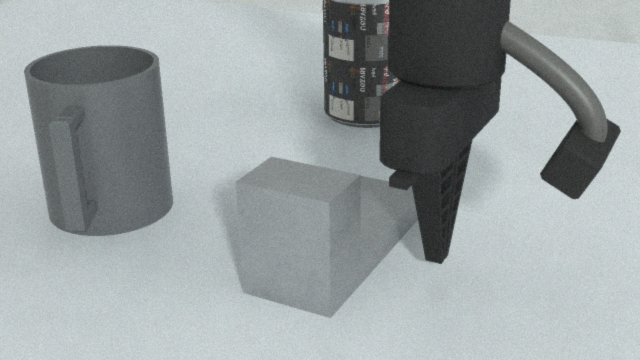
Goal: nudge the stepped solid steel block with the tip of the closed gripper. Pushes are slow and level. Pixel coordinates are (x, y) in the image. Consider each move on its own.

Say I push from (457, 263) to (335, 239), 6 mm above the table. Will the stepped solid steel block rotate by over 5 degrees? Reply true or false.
true

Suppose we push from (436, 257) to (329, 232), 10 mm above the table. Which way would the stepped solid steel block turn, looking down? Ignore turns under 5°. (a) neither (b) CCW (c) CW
b

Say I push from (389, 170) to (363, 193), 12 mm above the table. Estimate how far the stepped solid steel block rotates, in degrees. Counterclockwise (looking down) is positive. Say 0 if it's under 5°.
0

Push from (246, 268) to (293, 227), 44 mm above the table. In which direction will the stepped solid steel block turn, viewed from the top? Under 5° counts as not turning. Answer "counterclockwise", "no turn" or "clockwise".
no turn

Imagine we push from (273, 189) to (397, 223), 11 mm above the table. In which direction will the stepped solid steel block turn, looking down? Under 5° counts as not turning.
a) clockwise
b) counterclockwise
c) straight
a

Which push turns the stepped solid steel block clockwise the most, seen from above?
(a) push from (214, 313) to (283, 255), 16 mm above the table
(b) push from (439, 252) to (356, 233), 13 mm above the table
(a)

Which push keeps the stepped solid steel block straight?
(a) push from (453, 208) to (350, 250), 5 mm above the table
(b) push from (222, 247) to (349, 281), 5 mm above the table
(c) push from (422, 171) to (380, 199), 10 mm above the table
(c)
